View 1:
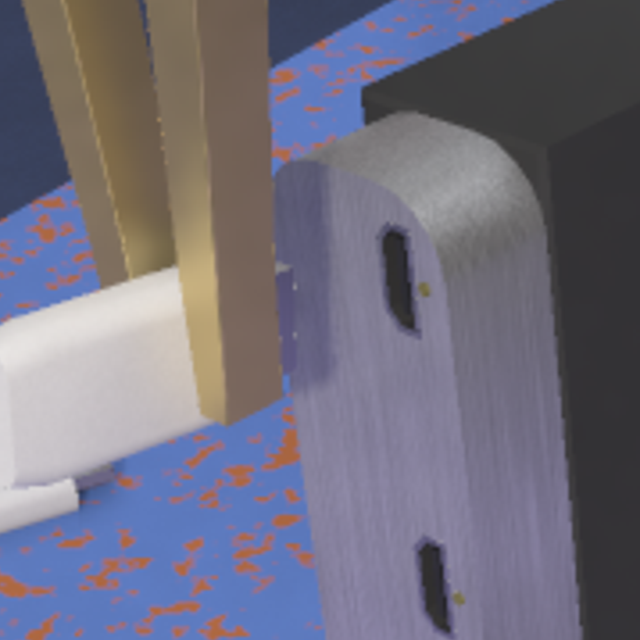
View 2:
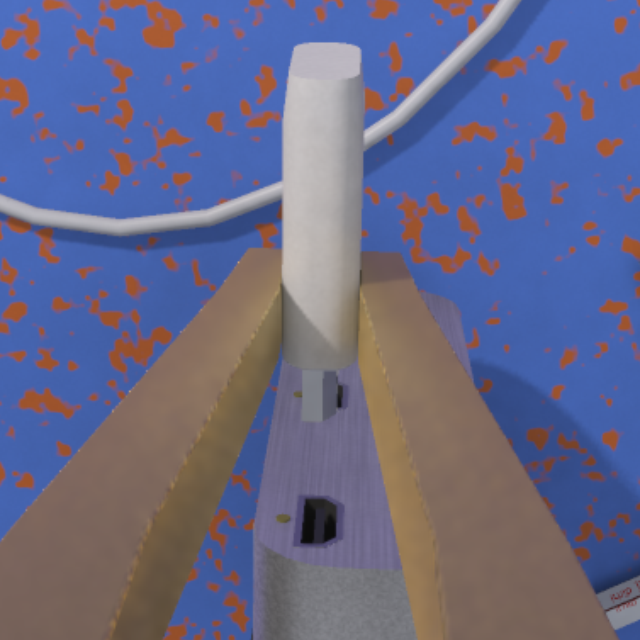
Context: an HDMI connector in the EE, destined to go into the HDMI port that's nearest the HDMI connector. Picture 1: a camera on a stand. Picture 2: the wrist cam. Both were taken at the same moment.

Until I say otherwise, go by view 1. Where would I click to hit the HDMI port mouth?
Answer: (398, 278)
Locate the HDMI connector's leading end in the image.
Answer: (284, 314)
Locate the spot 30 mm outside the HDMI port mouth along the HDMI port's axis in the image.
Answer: (228, 364)
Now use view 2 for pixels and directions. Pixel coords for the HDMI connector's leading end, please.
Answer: (320, 397)
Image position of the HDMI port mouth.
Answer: (319, 520)
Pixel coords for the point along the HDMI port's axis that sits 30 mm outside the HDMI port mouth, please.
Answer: (324, 320)
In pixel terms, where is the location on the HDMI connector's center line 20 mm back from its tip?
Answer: (322, 261)
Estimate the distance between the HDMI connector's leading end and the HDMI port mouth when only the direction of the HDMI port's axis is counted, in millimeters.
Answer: 20.0
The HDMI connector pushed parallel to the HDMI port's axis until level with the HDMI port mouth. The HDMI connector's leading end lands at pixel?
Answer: (317, 530)
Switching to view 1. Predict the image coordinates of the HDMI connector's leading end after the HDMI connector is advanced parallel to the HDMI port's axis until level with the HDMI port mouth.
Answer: (396, 258)
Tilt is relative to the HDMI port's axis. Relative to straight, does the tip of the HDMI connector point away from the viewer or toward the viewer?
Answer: away
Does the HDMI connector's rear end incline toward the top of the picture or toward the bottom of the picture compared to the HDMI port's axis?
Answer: up
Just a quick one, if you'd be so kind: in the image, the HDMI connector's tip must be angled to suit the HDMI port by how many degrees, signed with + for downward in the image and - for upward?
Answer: -5.7°
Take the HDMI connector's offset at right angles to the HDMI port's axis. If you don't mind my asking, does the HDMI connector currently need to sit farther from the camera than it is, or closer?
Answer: farther
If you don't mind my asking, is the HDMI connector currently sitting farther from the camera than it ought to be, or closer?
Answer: closer
